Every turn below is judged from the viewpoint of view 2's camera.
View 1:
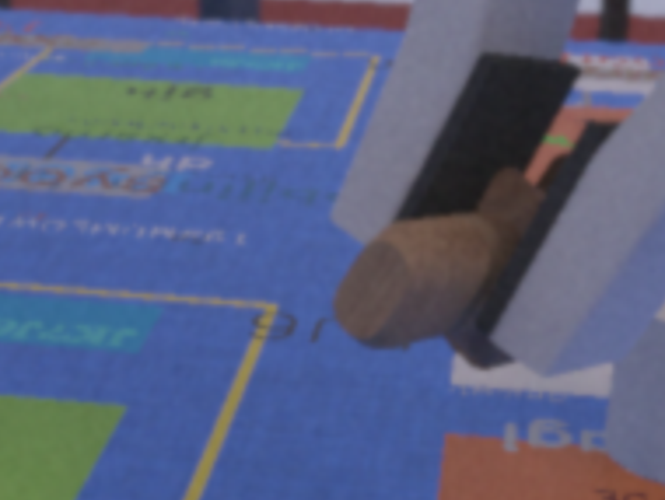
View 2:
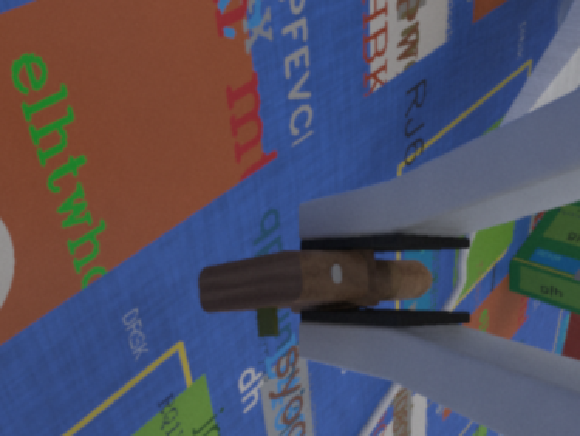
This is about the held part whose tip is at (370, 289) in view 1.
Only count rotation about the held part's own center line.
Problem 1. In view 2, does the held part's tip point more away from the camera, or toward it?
Away
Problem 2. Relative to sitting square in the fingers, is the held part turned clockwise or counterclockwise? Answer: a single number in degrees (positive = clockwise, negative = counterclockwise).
-6.4
